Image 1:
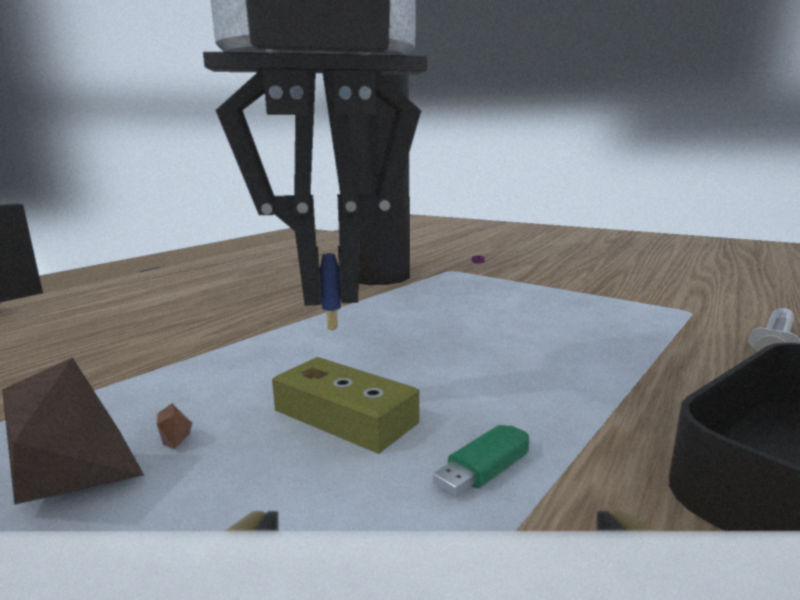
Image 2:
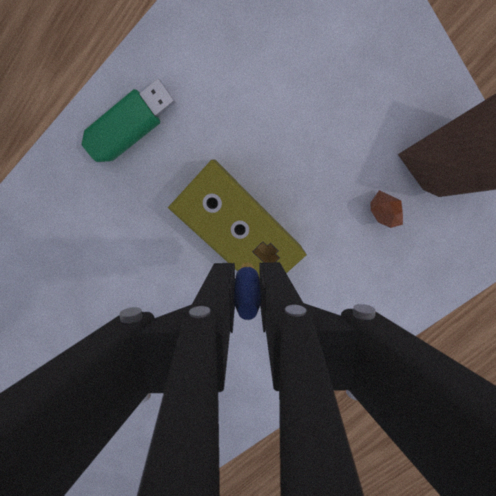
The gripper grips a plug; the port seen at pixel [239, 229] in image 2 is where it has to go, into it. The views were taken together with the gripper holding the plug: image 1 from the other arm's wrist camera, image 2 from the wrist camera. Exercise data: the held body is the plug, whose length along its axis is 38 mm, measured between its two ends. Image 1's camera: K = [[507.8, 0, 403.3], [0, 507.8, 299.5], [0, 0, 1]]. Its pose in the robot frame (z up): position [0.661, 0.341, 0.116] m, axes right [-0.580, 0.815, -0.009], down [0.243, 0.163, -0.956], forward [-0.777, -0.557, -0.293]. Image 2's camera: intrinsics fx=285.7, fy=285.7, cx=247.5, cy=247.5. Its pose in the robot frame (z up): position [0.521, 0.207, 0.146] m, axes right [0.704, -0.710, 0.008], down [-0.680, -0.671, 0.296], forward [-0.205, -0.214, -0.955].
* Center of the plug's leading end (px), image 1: (332, 328)
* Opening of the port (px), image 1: (342, 382)
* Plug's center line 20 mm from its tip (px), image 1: (330, 290)
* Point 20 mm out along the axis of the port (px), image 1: (341, 344)
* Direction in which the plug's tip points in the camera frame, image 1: [0.01, 0.96, 0.29]
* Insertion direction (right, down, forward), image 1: [0.01, 0.96, 0.29]
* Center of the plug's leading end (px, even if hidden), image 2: (247, 267)
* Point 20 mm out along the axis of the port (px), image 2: (239, 240)
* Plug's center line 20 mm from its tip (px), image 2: (247, 287)
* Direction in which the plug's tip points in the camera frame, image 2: [-0.01, -0.30, 0.96]
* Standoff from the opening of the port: 24.1 mm
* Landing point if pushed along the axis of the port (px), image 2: (246, 250)
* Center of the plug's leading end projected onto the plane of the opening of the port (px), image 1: (334, 373)
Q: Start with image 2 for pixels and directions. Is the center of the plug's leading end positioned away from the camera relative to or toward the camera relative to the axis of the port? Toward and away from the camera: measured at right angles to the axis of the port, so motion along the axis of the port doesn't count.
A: Away
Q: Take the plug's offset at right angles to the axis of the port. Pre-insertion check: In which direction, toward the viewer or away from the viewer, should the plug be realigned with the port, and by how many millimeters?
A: Toward the viewer, 11.1 mm
